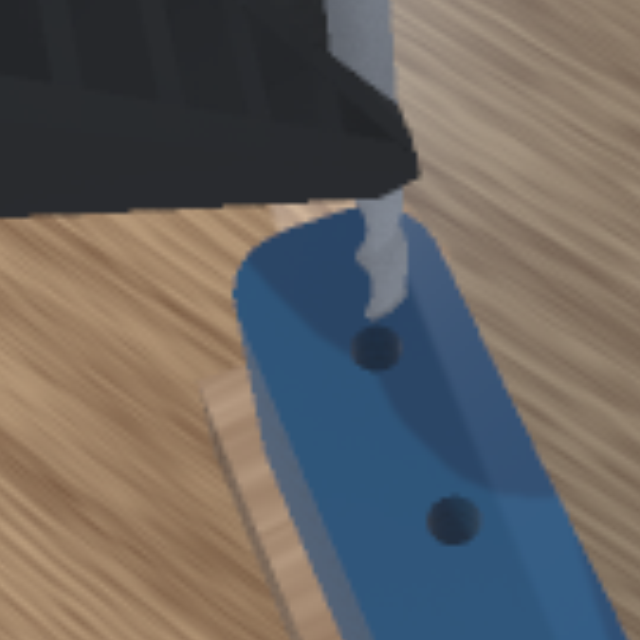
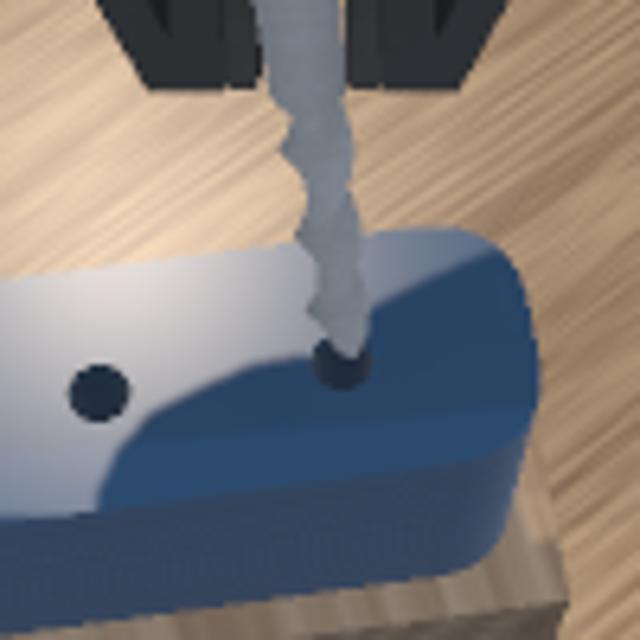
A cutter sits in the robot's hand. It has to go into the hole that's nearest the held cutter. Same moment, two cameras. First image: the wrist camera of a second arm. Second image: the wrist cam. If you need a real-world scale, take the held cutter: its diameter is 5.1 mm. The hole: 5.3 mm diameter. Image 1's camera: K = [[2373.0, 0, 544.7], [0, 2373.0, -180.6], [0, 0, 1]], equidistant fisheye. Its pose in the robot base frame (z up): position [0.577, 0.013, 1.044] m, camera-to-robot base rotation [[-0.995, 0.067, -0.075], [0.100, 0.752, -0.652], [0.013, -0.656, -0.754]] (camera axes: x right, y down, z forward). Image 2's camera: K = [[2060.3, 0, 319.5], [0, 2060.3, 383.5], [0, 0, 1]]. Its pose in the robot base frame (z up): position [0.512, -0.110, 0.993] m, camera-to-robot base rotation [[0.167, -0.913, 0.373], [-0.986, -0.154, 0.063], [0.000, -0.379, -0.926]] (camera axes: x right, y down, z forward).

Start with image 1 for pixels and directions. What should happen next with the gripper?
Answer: Tilt the cutter's tail end 4° to the far side, pivoting on its bottom. Move the cutter 1 mm left. Then push it straight in.
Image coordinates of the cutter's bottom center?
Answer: (386, 301)
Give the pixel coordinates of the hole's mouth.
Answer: (376, 348)
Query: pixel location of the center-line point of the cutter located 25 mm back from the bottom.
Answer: (374, 179)
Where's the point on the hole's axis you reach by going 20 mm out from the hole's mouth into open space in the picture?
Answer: (366, 247)
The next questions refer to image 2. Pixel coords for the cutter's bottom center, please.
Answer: (340, 332)
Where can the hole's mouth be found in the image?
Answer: (341, 361)
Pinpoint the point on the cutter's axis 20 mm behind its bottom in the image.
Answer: (325, 216)
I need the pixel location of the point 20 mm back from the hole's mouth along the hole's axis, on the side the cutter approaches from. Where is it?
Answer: (344, 259)
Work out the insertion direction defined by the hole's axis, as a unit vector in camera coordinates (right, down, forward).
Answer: [0.00, 0.38, 0.93]
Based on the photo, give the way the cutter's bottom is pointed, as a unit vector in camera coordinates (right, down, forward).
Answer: [0.06, 0.39, 0.92]
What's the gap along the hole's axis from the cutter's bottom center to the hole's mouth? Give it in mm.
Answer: 9 mm
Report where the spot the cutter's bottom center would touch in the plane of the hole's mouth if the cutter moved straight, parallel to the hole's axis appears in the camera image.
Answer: (339, 376)
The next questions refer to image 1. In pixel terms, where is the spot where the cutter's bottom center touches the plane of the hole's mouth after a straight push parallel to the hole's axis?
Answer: (390, 347)
